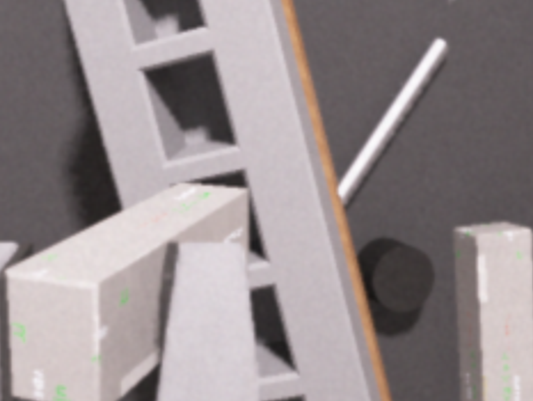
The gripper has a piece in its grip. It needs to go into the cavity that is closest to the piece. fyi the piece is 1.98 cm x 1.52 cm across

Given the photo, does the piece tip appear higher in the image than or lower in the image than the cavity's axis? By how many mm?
Higher, 1.1 mm

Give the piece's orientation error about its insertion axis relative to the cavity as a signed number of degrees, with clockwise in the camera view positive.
15.0°

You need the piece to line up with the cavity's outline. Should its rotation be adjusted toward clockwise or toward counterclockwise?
It should be adjusted toward counterclockwise.

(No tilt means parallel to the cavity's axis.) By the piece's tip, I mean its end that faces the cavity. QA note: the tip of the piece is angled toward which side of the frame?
Right
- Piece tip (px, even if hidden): [214, 231]
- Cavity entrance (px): [219, 225]
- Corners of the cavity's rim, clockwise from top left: [173, 188], [242, 173], [265, 262], [196, 276]
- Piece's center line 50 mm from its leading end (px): [94, 314]
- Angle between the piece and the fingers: 22.3 degrees
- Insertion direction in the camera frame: [0.18, -0.17, 0.97]
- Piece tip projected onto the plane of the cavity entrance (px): [222, 220]
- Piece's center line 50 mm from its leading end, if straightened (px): [154, 320]
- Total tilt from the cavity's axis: 11.7 degrees
